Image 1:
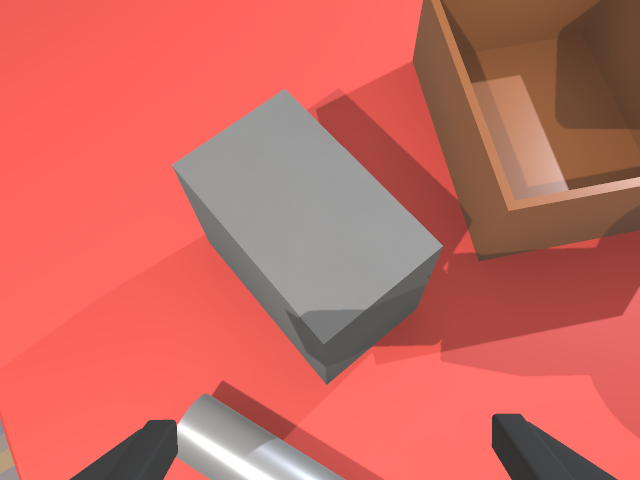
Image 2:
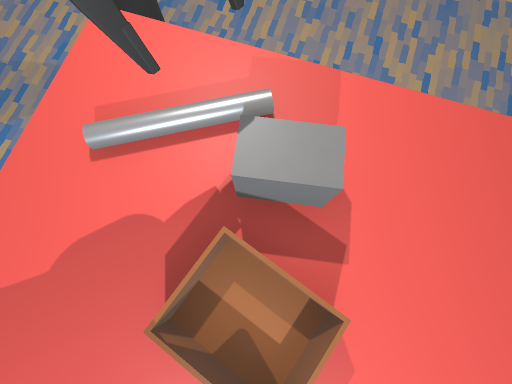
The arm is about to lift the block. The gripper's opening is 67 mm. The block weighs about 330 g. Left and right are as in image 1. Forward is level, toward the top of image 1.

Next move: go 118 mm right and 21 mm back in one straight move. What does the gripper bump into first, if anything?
Nothing
